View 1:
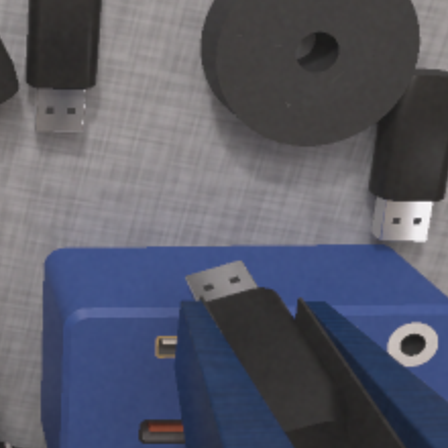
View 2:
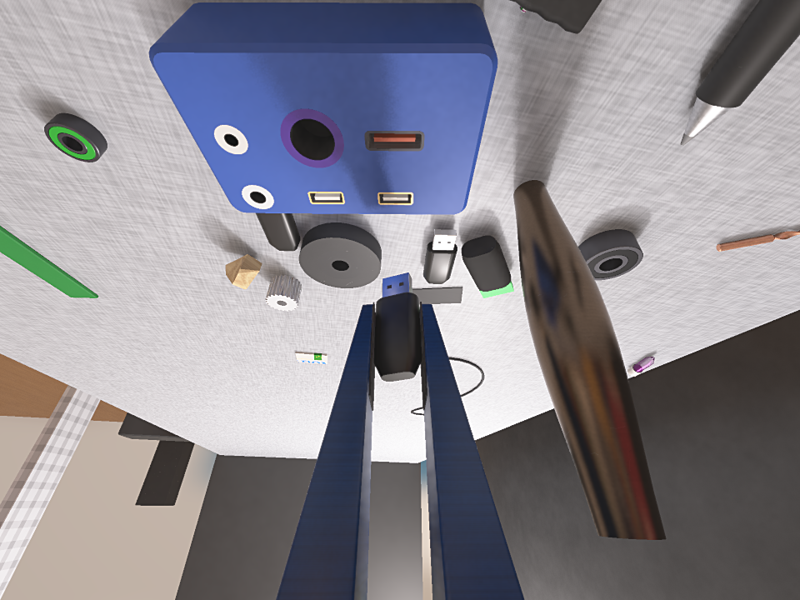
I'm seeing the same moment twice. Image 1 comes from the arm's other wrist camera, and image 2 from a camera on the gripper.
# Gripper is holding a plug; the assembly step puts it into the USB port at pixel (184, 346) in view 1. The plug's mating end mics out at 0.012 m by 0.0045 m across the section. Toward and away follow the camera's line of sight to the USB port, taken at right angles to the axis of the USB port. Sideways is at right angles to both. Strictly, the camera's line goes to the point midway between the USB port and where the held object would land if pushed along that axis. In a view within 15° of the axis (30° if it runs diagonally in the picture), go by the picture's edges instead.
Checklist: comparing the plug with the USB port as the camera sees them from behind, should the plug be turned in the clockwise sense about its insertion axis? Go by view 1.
Yes

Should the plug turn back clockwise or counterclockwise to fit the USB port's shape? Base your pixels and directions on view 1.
clockwise

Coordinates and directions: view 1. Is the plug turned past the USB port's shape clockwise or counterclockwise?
counterclockwise

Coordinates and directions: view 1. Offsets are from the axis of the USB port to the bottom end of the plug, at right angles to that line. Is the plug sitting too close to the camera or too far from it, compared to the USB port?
Too close

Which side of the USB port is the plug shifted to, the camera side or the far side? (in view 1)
The camera side, 24.7 mm.

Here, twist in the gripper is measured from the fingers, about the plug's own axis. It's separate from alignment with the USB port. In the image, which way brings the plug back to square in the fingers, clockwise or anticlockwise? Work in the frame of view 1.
clockwise

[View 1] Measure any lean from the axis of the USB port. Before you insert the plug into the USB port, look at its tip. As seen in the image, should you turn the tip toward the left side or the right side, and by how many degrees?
The left side, 4 degrees

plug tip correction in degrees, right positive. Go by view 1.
-4

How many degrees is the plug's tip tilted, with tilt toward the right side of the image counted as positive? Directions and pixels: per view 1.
4°

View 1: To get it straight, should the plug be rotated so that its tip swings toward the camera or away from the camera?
Away from the camera

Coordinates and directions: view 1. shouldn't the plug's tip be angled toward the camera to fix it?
no

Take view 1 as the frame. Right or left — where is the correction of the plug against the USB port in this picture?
Left
